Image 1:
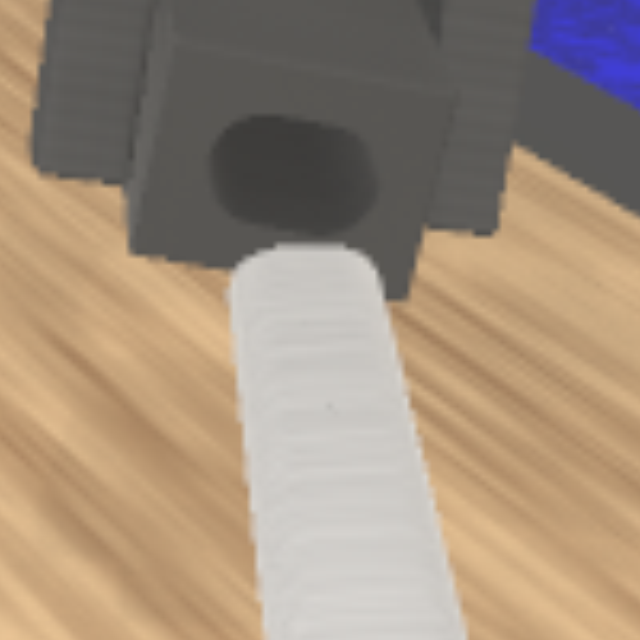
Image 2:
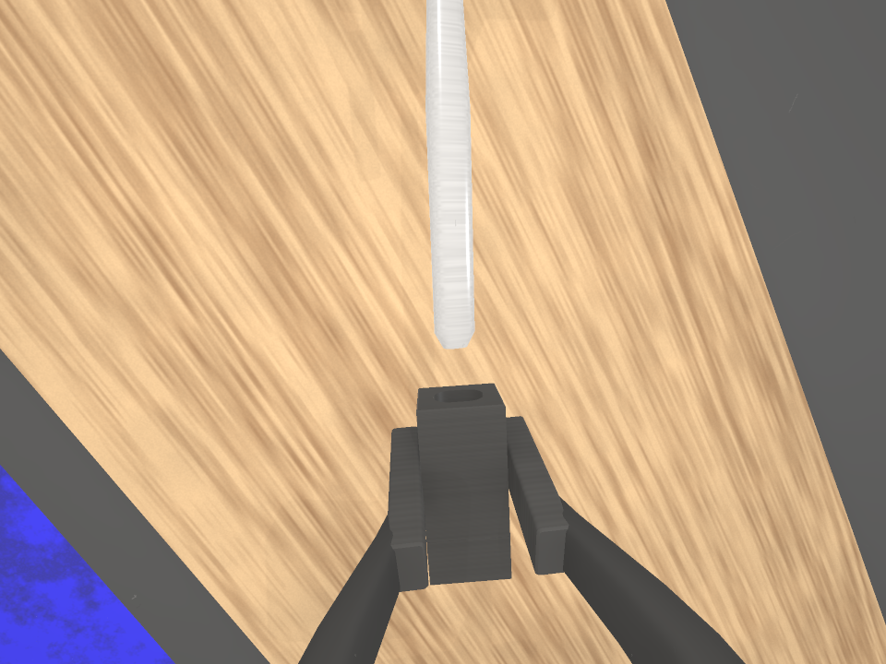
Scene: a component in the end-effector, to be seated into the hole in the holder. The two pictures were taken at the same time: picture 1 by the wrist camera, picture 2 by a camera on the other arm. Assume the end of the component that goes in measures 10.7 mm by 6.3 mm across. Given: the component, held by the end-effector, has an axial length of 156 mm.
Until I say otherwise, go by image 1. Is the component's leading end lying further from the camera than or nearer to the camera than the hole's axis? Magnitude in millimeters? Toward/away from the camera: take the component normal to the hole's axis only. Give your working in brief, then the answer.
Image 1: leading end at [300, 270], hole at [294, 175]
Image 2: leading end at [455, 346], hole at [458, 395]
Let g be the gap along the axis, d the offset away from image 1's camera, and s the offset to the right in image 1
s ≈ -1.3 mm
In image 1 it looks 6.7 mm out along the axis: 0.34 g + 0.94 d + 0.01 s = 6.7
In image 2 it looks 12.7 mm out along the axis: 0.94 g + 0.3 d - 0.17 s = 12.7
Solving: g = 12.4 mm, d = 2.6 mm
=> further, 2.6 mm
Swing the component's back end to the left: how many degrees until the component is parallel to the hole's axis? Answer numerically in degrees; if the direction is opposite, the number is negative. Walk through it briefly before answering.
Leading end at [300, 270]
50 mm back along its center line: [358, 597]
If it were straight, that would be at [383, 600]
The difference has a component of 24.0 px to the left
At about 18.13 px/mm, that's 24.0 / 18.13 = 1.3 mm
Its back end leans asin(1.3 / 50) = 1° that way, so its leading end points to the right
=> -1
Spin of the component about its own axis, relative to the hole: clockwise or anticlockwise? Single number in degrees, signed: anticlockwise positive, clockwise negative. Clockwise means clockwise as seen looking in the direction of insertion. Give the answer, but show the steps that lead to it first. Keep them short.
Across its leading end, its midline runs from [256, 273] to [345, 268]
Matched to the hole, that would run from [257, 262] to [344, 278]
So it's rolled about 15° anticlockwise
=> 15
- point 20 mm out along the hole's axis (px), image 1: [320, 273]
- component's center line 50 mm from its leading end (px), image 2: [449, 143]
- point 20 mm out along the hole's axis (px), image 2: [454, 320]
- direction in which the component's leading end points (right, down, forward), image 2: [0.03, 0.98, 0.19]
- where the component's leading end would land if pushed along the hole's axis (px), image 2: [457, 392]
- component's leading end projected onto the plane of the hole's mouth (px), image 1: [285, 210]
